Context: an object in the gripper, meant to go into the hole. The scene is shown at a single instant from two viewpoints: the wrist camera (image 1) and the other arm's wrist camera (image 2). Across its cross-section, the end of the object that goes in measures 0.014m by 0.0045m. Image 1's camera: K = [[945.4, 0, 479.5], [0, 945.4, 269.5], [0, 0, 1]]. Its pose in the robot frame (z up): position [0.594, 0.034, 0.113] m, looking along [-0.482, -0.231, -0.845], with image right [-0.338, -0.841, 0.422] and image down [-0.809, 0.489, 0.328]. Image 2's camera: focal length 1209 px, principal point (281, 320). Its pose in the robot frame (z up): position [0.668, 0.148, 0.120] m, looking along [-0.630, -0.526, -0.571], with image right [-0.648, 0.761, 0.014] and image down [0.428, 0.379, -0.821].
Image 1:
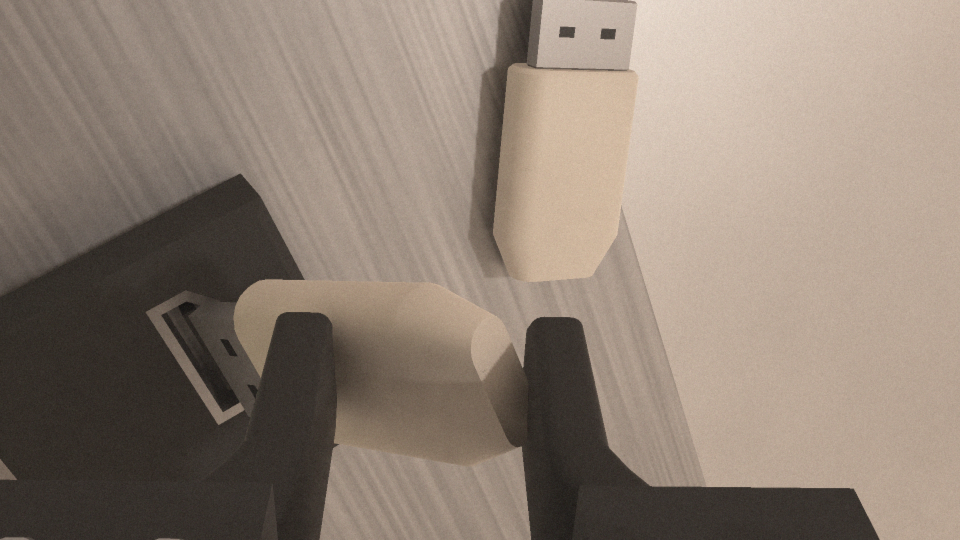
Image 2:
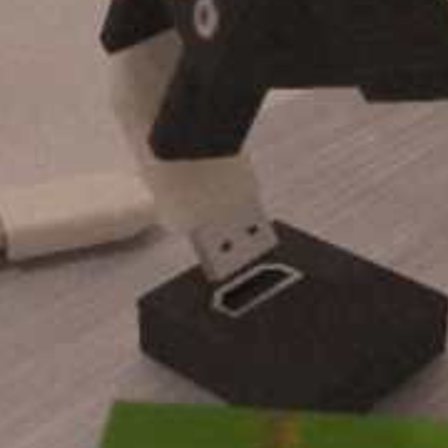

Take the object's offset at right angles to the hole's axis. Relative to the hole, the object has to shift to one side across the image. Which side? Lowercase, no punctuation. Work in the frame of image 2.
right
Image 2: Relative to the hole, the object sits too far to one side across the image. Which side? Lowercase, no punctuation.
left
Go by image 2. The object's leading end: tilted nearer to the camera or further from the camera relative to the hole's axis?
nearer
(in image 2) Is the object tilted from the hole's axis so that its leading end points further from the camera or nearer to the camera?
nearer
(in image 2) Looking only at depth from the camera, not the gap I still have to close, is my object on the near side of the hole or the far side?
It's on the far side.
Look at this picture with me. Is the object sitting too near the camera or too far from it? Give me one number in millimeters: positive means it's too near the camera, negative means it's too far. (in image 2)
-1 mm
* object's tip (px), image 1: (232, 354)
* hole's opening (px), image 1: (212, 354)
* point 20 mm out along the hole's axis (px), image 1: (250, 437)
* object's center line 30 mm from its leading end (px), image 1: (436, 375)
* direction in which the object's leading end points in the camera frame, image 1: [-0.78, -0.01, 0.62]
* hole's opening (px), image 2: (253, 287)
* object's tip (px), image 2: (241, 264)
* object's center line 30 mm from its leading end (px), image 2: (163, 90)
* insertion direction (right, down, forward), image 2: [-0.01, 0.82, 0.57]
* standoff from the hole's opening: 4 mm
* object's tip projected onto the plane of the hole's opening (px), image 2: (241, 284)
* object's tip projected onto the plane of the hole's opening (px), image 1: (225, 340)
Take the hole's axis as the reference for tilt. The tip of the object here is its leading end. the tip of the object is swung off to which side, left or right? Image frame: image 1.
left
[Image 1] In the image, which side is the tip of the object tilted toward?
Left
